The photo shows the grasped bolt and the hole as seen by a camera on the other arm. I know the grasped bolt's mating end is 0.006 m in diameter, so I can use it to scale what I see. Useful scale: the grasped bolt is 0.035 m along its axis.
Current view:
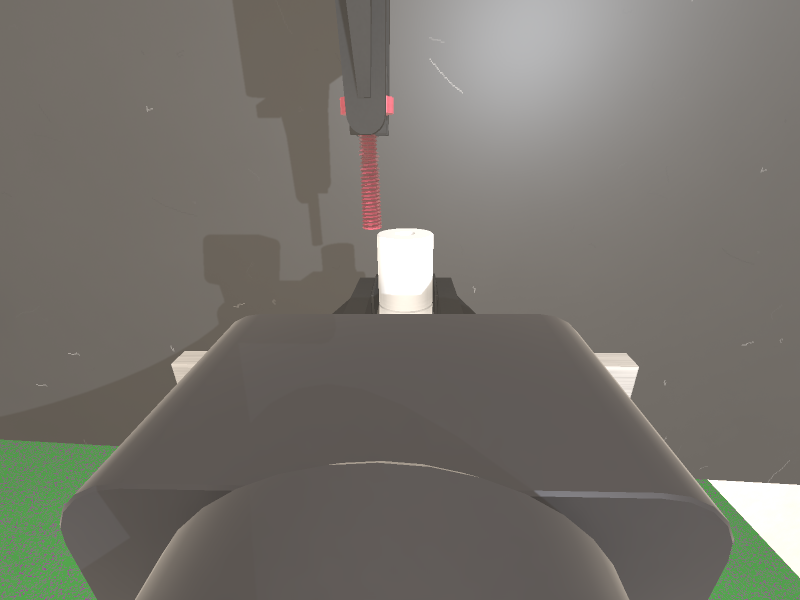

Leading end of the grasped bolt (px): x=372, y=227
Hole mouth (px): x=405, y=233
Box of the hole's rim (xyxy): [394, 231, 415, 235]
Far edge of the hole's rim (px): x=404, y=231
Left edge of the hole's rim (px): x=394, y=233
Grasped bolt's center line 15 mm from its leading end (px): x=369, y=176
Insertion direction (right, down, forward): [0.01, 0.93, 0.36]
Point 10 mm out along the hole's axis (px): x=404, y=200
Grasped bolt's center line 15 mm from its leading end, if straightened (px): x=370, y=176
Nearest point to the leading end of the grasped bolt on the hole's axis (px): x=405, y=225
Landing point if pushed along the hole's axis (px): x=372, y=235

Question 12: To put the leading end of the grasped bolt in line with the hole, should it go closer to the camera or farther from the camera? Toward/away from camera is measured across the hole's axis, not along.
Farther

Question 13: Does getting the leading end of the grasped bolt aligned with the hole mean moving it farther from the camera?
Yes
